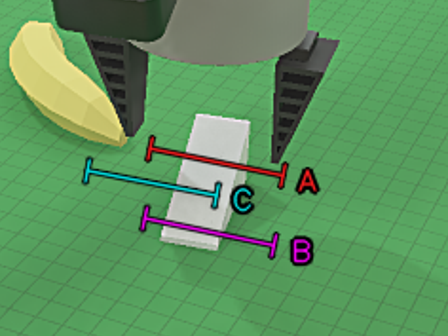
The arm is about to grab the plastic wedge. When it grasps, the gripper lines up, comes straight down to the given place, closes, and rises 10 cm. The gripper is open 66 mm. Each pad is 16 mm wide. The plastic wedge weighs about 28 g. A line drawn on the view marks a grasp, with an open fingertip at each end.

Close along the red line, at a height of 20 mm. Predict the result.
It's held firmly, and lifts cleanly.
